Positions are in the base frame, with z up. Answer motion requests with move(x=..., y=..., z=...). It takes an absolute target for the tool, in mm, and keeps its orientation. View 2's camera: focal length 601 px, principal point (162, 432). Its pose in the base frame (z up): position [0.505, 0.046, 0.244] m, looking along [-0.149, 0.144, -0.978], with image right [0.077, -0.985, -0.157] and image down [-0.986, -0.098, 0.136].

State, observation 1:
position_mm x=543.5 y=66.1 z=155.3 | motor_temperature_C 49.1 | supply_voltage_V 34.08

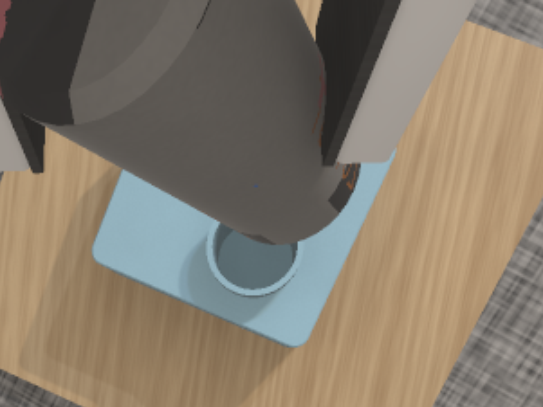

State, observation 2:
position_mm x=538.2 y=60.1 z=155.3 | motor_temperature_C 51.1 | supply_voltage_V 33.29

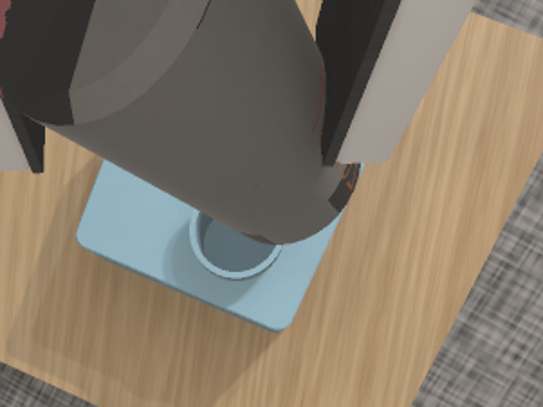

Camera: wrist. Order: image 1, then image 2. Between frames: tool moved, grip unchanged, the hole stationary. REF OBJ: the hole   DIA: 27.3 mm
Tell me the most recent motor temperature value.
51.1 C
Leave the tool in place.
move(x=538.2, y=60.1, z=155.3)
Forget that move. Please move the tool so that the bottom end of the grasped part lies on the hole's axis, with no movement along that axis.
move(x=542.9, y=72.8, z=155.3)
